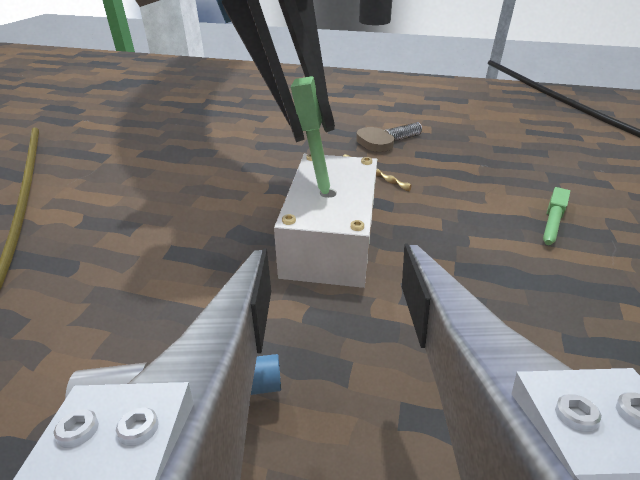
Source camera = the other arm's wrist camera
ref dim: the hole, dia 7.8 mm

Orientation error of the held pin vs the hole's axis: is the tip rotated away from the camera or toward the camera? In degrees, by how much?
0°
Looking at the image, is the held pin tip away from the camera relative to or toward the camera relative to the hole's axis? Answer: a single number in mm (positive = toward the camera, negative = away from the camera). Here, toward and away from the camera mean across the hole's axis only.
0
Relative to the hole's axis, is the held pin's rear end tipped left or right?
Left
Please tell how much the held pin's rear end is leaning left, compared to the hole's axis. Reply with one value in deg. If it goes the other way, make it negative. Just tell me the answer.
+11
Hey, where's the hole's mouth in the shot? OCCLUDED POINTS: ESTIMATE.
(328, 192)
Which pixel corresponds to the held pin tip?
(325, 192)
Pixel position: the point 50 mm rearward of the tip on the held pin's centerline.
(303, 89)
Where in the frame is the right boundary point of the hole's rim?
(336, 193)
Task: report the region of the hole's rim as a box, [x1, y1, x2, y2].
[320, 188, 336, 197]
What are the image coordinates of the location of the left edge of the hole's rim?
(320, 192)
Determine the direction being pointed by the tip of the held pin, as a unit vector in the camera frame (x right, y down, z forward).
[0.19, 0.78, 0.60]
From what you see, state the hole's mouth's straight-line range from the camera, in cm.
20.8 cm
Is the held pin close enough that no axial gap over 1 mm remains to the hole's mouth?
Yes
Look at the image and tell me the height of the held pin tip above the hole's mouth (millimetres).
0 mm
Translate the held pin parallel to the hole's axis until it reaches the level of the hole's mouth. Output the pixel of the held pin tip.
(325, 193)
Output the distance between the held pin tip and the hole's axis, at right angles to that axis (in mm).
1 mm
